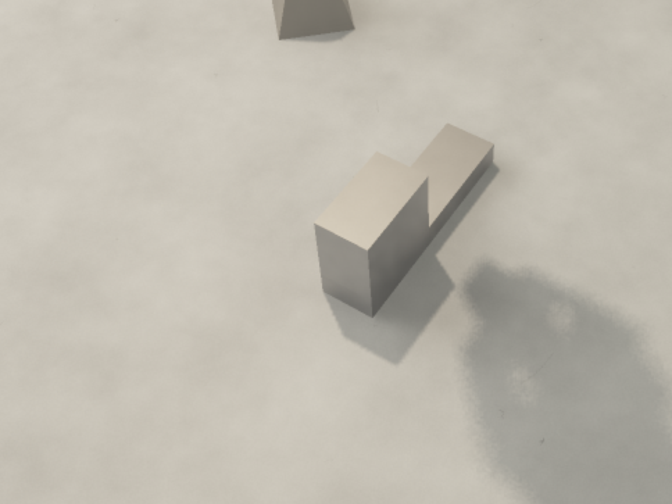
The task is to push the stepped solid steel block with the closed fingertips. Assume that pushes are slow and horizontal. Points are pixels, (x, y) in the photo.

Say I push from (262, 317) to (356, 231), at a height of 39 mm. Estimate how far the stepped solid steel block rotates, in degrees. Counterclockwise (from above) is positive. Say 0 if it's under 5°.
0
